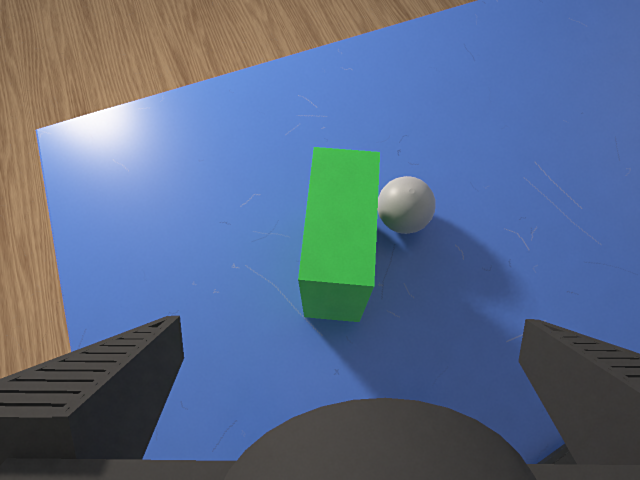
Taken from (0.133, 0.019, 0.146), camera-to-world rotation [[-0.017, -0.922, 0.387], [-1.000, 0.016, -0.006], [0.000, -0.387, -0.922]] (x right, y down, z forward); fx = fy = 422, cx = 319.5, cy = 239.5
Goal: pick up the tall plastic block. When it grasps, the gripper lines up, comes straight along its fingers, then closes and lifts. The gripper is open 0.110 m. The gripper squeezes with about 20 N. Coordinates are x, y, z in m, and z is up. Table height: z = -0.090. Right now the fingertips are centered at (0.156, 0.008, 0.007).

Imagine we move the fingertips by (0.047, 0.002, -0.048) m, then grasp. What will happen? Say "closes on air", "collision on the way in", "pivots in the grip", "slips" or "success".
success

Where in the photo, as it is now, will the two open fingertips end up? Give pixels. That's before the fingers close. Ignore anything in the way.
(219, 254) and (452, 256)
